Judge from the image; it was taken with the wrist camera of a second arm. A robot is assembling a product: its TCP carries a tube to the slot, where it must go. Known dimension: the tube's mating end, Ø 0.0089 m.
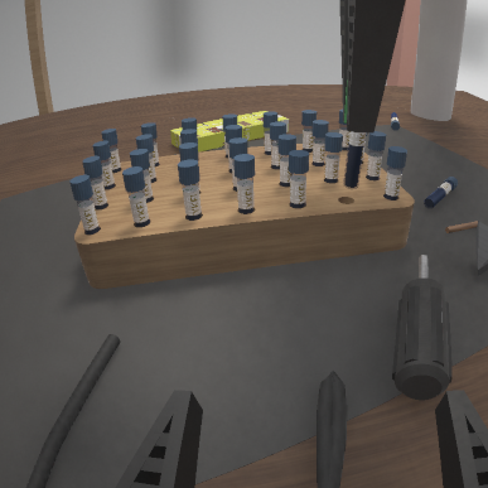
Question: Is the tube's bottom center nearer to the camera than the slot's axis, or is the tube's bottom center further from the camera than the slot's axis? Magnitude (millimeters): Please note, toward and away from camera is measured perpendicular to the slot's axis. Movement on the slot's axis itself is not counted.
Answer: Nearer, 0.5 mm
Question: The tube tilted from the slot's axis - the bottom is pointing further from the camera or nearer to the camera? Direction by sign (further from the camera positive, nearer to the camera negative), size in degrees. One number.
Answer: 5.2
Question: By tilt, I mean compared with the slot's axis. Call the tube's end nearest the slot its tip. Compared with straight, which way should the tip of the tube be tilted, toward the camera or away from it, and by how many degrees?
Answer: Toward the camera, 5.2°
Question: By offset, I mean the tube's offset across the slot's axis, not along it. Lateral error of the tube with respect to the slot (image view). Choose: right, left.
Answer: Right
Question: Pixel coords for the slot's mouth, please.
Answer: (346, 200)
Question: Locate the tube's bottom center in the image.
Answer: (350, 186)
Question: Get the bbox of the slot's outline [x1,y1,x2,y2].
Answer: [338, 196, 354, 204]
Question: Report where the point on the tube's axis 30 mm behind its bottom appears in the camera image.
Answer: (357, 138)
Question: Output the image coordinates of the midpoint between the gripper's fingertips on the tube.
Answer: (357, 126)
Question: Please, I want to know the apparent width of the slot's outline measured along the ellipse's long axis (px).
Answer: 17 px
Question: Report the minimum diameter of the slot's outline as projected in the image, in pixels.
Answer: 7 px
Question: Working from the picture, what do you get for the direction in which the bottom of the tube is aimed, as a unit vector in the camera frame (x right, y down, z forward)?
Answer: [-0.07, 0.74, 0.67]
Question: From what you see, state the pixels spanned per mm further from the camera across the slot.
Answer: 0.7
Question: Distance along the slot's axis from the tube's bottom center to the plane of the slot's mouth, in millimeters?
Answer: 9.8 mm
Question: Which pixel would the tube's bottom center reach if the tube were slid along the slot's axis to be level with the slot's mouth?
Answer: (349, 200)
